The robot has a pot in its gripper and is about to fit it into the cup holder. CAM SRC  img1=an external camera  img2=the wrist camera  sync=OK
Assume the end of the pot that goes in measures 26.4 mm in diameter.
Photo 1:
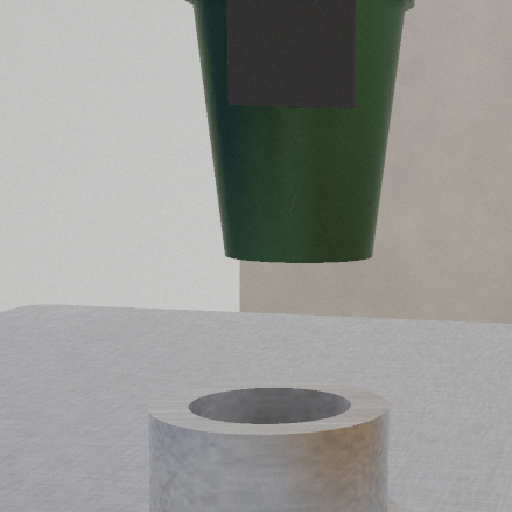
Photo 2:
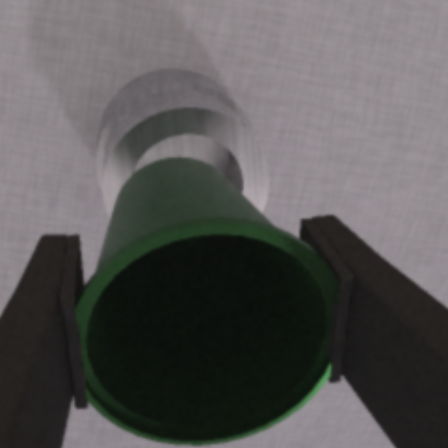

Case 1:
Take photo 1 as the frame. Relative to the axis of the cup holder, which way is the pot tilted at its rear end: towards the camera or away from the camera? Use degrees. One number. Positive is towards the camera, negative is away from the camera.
0.0
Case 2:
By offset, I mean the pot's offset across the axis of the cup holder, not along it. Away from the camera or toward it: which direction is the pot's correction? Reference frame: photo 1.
Toward the camera.
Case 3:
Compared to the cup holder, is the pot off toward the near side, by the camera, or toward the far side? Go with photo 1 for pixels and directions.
Toward the far side, 5.0 mm.
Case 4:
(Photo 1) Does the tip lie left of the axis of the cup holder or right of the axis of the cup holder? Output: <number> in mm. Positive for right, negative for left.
+5.1
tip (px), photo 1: (299, 255)
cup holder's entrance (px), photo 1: (270, 404)
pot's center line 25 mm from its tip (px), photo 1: (299, 115)
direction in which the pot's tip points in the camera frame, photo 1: [-0.02, 0.99, 0.13]
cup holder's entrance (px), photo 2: (187, 188)
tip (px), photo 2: (176, 216)
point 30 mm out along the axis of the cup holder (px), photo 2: (204, 242)
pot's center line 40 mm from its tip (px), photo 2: (204, 324)
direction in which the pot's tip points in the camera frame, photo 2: [-0.12, -0.20, 0.97]
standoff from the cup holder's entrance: 26.3 mm
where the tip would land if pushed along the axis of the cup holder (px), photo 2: (165, 172)
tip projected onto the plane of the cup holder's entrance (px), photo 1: (298, 398)
